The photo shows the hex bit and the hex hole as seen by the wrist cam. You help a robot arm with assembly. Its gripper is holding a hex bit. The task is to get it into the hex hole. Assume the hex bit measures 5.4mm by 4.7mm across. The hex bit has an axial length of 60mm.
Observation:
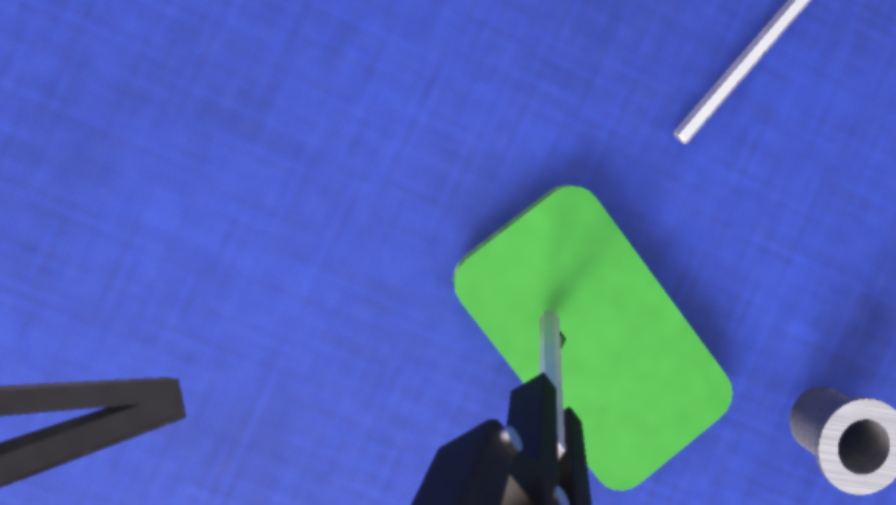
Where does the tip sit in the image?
(549, 317)

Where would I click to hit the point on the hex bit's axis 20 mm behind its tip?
(550, 354)

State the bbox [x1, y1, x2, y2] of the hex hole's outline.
[545, 330, 565, 350]

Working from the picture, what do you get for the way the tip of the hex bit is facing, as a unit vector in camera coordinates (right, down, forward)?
[0.00, -0.33, 0.94]

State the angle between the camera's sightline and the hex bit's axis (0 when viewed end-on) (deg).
27.9

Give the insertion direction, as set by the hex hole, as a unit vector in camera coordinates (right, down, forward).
[-0.16, -0.05, 0.99]

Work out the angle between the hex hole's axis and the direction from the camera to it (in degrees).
16.2

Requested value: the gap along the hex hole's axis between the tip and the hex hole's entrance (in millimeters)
2.6

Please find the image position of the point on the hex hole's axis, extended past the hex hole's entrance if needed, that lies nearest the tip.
(557, 342)

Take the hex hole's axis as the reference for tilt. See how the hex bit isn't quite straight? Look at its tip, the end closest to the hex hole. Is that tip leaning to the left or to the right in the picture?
Right

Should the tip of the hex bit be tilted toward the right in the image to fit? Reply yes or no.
no

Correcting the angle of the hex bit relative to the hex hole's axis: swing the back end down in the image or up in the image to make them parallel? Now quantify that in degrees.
16.7° up

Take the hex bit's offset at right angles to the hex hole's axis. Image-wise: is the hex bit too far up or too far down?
Too far up

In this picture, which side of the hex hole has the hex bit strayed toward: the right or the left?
It has strayed toward the left.

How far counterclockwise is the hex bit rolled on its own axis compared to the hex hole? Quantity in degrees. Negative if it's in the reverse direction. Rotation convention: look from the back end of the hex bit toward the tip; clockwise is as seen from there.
-1.9

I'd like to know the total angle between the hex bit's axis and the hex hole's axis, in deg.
19.0
